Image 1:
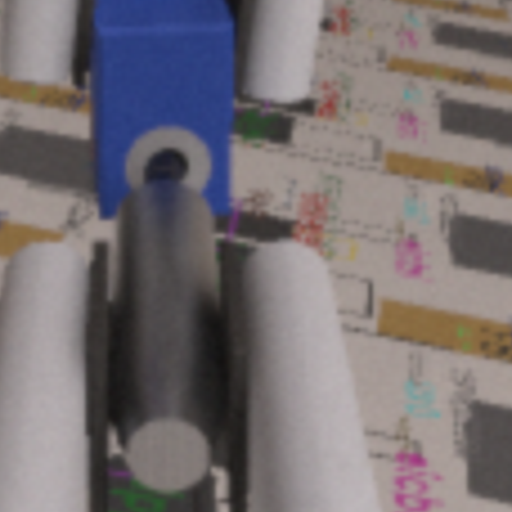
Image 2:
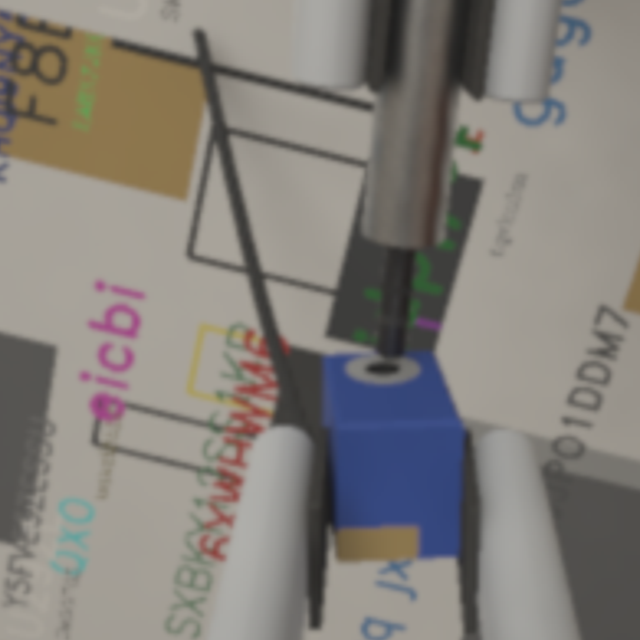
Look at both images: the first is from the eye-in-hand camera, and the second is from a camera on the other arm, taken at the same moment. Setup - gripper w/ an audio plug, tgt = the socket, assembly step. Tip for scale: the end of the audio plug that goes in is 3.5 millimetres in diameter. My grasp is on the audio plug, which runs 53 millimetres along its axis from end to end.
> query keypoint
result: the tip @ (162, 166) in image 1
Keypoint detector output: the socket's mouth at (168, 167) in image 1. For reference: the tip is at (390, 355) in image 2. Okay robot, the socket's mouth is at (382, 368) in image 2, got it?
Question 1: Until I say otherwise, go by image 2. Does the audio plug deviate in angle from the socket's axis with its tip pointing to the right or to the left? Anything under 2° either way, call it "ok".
Left

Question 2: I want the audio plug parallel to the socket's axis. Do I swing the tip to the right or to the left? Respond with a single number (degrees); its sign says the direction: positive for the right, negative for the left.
+5

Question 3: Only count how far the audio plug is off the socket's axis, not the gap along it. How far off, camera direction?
0.8 mm too close to the camera.

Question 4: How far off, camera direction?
0.8 mm too close to the camera.

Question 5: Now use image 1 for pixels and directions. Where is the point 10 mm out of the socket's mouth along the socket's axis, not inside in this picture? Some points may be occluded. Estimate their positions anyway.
(178, 208)

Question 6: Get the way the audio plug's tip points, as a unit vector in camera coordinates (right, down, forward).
[0.05, -0.34, 0.94]

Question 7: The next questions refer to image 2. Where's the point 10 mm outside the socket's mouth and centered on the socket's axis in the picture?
(383, 284)

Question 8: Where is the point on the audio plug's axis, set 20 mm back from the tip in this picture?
(408, 180)

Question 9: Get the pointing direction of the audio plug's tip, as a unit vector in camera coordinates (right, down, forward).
[-0.09, 0.94, 0.34]

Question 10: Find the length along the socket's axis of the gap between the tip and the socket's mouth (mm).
2.0 mm

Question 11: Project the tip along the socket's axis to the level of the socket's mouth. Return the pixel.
(389, 372)

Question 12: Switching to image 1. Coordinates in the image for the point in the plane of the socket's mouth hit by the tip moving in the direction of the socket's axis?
(161, 158)
